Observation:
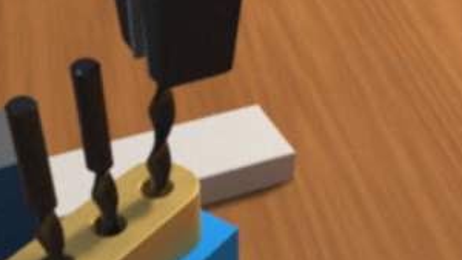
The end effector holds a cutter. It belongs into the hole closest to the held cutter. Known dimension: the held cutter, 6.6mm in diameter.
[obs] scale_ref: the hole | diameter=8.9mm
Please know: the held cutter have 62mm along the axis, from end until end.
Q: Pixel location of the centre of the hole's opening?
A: [156, 187]
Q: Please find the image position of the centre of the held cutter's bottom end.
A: [157, 187]
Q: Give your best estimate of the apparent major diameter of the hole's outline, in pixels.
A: 34
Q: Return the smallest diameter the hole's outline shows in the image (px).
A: 21
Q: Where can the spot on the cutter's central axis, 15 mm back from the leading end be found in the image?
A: [159, 142]
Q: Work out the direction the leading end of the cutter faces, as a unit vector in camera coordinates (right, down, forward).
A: [-0.12, 0.71, 0.69]
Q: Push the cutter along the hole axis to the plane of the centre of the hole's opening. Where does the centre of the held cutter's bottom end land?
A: [158, 196]
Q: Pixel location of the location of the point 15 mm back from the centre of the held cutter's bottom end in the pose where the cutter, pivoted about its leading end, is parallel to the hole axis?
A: [152, 141]
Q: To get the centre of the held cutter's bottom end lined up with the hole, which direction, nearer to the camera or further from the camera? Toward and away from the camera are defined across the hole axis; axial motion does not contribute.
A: further
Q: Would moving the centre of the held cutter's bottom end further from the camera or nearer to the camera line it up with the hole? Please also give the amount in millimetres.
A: 4 mm further
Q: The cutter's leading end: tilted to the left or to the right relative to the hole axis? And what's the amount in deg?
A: 6° left
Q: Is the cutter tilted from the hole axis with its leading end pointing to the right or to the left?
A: left
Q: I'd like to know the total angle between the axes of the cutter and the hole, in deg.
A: 7
